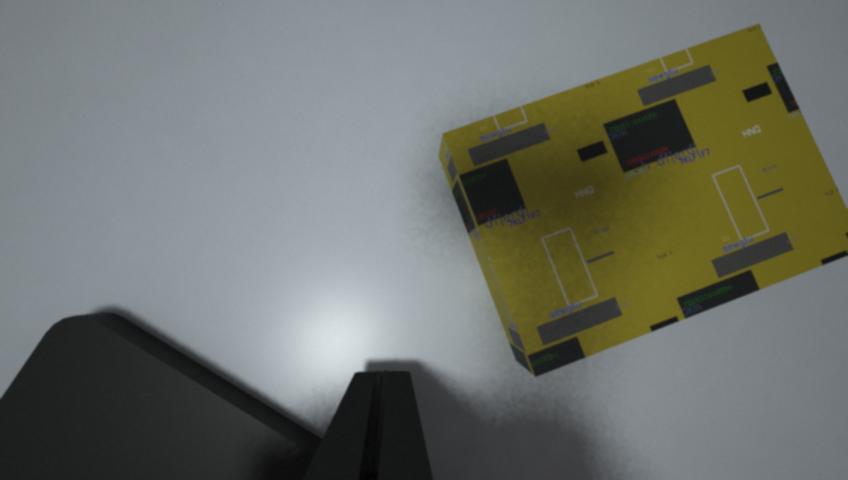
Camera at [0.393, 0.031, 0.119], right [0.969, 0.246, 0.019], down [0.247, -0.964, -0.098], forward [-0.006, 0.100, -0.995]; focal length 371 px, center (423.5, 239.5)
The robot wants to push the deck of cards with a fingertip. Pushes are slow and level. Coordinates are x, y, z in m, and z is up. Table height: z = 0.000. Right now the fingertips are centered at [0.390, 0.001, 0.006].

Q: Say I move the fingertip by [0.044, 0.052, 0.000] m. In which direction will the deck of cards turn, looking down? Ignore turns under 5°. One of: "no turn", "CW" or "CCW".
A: no turn
